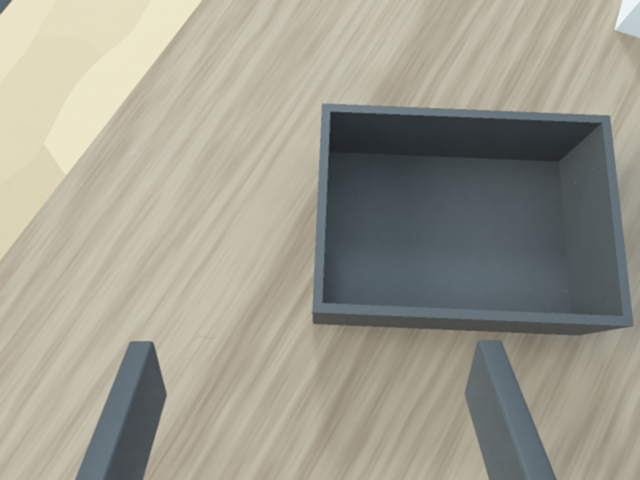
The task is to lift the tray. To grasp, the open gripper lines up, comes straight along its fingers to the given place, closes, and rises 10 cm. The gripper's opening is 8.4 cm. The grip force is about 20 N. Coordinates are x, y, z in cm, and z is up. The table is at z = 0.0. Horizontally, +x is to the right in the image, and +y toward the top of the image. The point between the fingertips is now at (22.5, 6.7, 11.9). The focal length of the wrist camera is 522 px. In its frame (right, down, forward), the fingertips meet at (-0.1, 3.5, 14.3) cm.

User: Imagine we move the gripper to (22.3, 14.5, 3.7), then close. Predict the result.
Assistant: It's held firmly, and lifts cleanly.

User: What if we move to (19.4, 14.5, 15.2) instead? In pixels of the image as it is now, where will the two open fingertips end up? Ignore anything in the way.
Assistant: (26, 42) and (361, 42)

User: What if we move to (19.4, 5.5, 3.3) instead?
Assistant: (143, 399) and (341, 398)

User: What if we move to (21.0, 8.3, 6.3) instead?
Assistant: (168, 326) and (386, 325)
